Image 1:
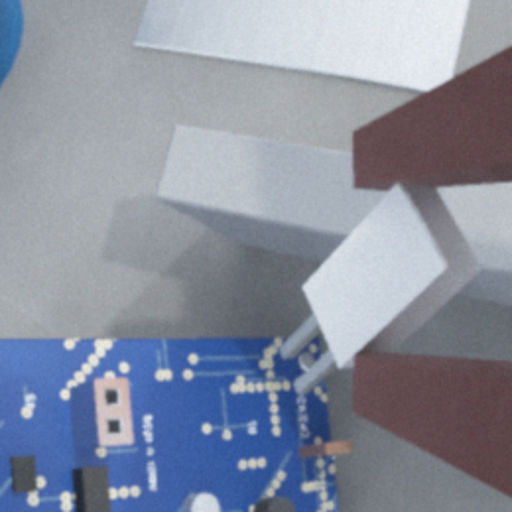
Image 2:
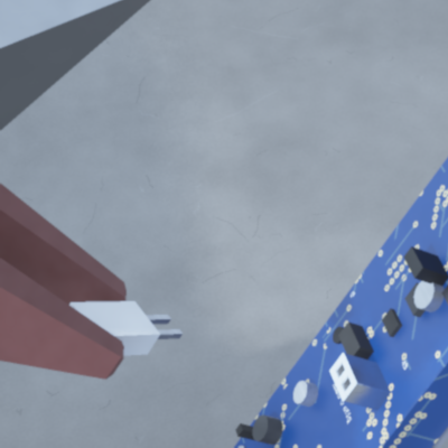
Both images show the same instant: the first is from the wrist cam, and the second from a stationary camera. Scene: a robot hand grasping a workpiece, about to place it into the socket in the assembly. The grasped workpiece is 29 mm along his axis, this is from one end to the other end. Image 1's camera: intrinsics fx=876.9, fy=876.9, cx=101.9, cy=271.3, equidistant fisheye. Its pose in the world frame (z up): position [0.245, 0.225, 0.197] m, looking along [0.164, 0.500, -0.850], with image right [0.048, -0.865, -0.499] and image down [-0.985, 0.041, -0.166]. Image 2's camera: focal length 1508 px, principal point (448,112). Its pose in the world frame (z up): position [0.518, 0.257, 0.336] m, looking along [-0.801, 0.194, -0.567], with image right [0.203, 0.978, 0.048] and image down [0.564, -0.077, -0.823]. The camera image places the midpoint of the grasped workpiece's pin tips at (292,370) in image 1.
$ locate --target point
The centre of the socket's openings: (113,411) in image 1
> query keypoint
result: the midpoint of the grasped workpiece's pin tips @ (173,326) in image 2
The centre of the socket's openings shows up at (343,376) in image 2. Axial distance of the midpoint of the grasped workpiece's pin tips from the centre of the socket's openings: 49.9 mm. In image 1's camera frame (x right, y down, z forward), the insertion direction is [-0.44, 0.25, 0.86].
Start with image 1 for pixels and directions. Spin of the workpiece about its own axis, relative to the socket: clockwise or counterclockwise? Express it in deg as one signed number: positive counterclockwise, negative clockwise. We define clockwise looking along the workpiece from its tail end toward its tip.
2
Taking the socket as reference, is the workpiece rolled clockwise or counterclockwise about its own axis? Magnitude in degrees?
Counterclockwise, 2°
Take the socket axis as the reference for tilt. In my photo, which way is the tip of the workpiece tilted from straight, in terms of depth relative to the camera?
Toward the camera
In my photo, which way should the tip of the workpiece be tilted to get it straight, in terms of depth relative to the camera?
Away from the camera
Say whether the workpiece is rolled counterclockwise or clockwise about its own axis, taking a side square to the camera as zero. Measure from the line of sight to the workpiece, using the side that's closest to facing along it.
Clockwise
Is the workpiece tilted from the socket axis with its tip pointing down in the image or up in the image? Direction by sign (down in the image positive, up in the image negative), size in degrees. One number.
21
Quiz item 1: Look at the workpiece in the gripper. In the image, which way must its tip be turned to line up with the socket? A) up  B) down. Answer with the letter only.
A
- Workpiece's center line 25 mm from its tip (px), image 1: (416,249)
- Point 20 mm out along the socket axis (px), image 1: (172,396)
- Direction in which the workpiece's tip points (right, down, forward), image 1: [-0.39, 0.59, 0.71]
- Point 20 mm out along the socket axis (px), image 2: (278,358)
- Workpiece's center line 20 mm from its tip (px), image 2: (108,328)
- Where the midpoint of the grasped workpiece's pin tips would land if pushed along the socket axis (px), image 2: (342,374)
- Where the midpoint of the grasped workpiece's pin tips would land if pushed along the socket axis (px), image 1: (113,415)
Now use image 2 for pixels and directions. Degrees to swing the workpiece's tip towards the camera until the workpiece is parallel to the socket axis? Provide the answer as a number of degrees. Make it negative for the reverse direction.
18
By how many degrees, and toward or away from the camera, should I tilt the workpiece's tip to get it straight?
18 degrees, toward the camera.
